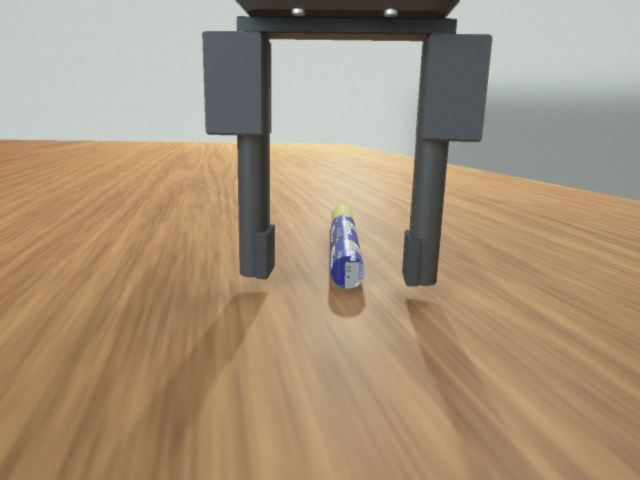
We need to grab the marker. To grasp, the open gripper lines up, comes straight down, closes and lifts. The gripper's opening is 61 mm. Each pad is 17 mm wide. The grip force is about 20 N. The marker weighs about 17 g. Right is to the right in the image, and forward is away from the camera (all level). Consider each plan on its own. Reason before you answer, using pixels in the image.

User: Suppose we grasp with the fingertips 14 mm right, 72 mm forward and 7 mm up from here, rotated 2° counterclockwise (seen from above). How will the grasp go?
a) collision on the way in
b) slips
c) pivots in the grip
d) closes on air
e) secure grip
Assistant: Open fingertips: [305, 226] and [406, 230]
Their height above the table: 14 mm
Way in: clear.
The fingers overlap it by 2 mm from their tips.
They meet a corner or a slope.
That's too steep for friction to hold.
Answer: b

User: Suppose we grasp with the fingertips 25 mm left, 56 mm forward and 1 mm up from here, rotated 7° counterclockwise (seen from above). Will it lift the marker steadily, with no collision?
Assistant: Open fingertips: [237, 242] and [343, 243]
Their height above the table: 8 mm
Way in: a finger hits the marker at [344, 226].
Answer: No.

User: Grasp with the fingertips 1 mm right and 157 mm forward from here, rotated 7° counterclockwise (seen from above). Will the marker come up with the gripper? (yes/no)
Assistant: Open fingertips: [292, 212] and [370, 213]
Their height above the table: 7 mm
Way in: clear.
Between the pads: nothing. They close 5 mm to the side of it.
Answer: no

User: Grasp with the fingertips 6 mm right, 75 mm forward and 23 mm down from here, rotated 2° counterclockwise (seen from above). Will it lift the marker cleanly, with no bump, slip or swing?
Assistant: Open fingertips: [293, 271] and [390, 275]
Their height above the table: -16 mm
Way in: a finger hits the table at [287, 244].
Answer: No.

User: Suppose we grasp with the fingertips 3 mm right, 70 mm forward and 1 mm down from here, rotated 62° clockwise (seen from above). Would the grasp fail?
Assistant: Open fingertips: [318, 230] and [362, 254]
Their height above the table: 6 mm
Way in: a finger hits the marker at [347, 239].
Answer: Yes
